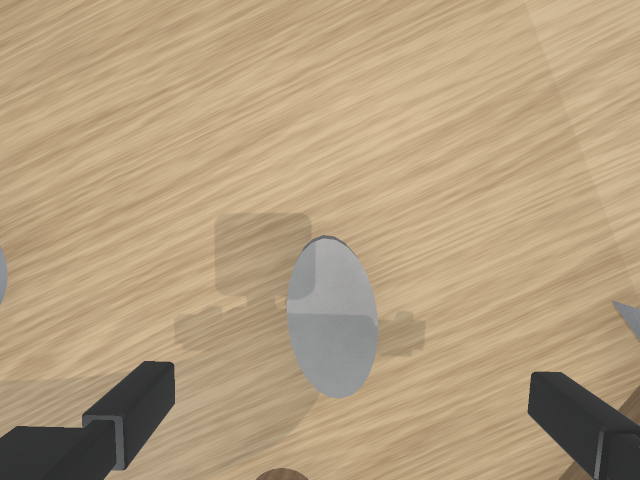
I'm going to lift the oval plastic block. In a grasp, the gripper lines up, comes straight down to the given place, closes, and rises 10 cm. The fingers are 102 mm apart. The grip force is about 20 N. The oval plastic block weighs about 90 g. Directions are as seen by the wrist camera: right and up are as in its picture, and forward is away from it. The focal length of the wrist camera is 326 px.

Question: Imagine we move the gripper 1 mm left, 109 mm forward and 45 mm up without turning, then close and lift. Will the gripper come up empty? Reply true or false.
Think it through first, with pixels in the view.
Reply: Open fingertips: (251, 234) and (414, 238)
Their height above the table: 11 mm
Way in: clear.
The fingers overlap it by 13 mm from their tips.
They only catch its edge, so the first finger pushes it aside.
Answer: true

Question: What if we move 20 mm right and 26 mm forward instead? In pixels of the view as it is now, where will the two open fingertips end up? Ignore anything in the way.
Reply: (259, 352) and (536, 359)
